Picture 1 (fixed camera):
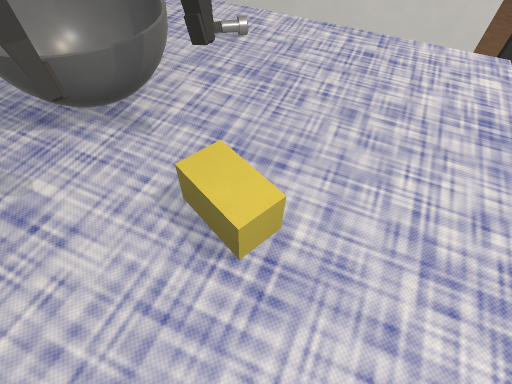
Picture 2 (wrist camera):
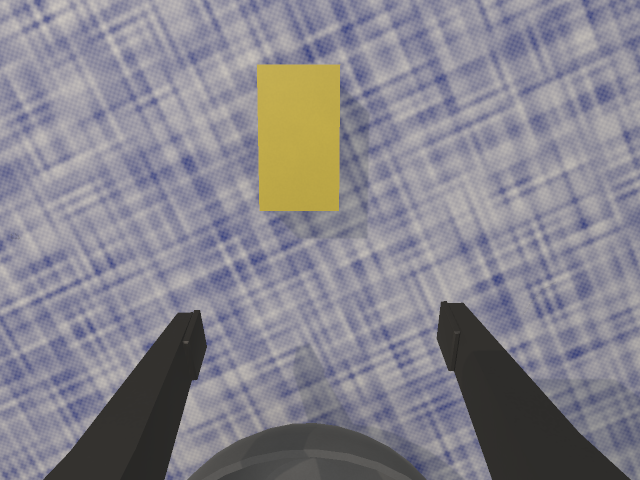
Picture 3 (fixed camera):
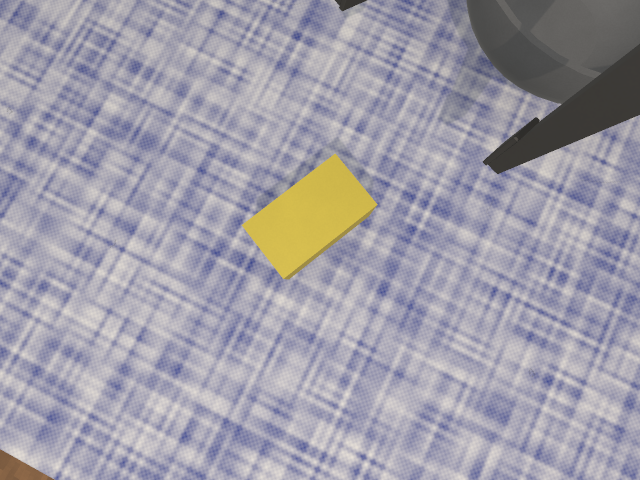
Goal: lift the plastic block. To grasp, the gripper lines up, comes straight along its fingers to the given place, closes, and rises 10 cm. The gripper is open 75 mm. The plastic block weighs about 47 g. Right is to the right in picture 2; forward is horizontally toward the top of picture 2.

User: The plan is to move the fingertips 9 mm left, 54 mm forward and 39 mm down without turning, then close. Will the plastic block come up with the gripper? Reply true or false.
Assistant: true

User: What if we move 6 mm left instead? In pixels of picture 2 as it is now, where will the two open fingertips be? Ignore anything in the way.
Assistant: (184, 328) and (418, 319)

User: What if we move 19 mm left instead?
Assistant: (142, 328) and (377, 320)

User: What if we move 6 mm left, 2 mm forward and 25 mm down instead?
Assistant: (204, 301) and (404, 294)

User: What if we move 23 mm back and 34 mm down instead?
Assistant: (227, 354) and (413, 347)

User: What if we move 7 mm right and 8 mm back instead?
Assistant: (225, 352) and (457, 344)
